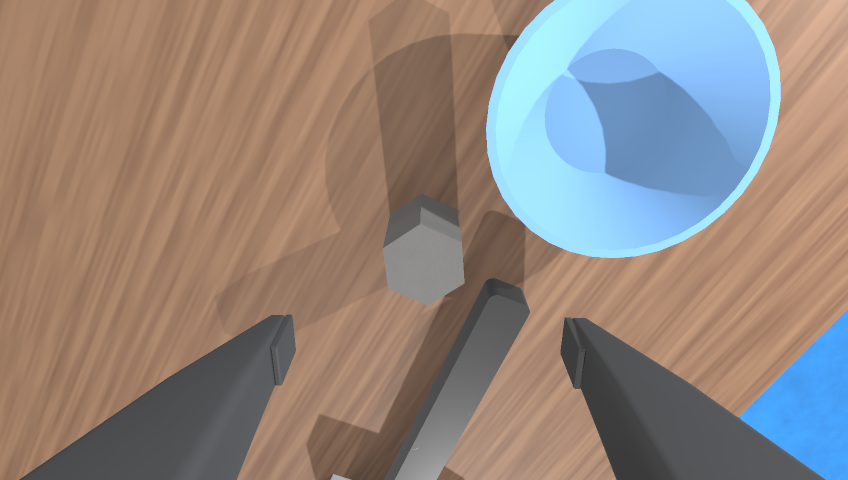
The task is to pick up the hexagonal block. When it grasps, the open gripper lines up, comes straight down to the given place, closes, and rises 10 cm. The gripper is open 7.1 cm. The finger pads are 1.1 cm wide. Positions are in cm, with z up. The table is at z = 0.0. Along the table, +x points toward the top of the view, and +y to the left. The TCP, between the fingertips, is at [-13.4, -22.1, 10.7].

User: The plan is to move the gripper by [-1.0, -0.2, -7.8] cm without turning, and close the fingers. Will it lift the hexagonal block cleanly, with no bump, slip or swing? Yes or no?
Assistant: Yes

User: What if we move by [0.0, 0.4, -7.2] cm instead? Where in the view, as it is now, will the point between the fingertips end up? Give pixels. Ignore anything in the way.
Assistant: [418, 233]

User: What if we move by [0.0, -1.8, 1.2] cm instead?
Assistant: [502, 360]

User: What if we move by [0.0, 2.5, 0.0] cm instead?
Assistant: [335, 333]

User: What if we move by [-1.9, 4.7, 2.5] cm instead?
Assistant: [229, 458]

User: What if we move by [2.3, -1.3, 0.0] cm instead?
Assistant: [479, 256]

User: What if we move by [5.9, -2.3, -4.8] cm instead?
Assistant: [503, 83]

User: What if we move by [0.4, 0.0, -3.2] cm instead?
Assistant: [428, 267]
